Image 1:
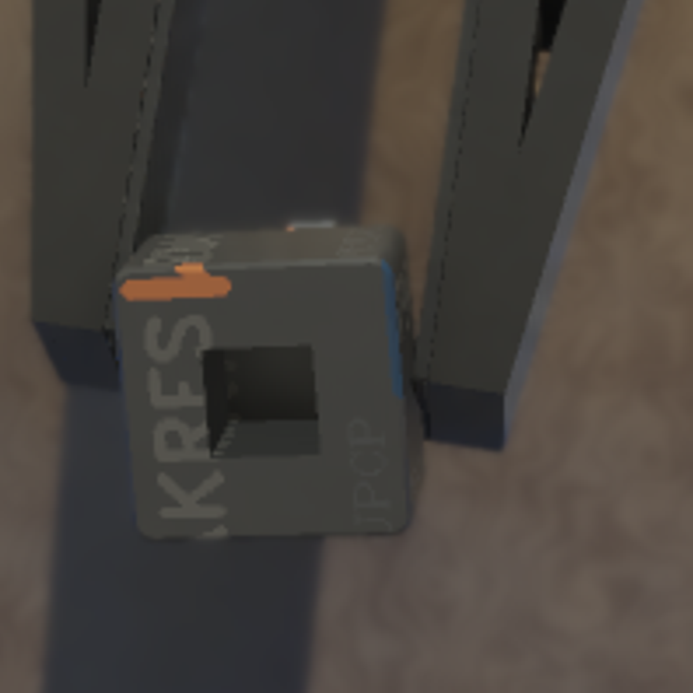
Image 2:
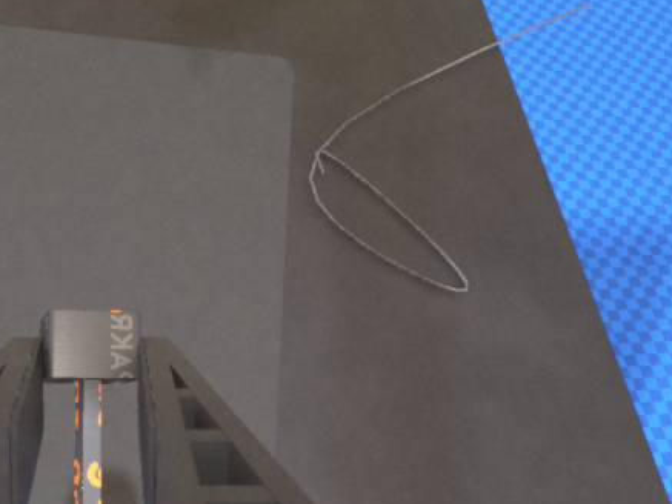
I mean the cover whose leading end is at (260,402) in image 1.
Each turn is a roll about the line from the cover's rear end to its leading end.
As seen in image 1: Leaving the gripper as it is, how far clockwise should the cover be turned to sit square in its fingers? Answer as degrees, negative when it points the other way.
11.2
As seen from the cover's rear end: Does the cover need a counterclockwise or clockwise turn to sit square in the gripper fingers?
Counterclockwise
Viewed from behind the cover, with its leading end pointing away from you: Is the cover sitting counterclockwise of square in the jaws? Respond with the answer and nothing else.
No
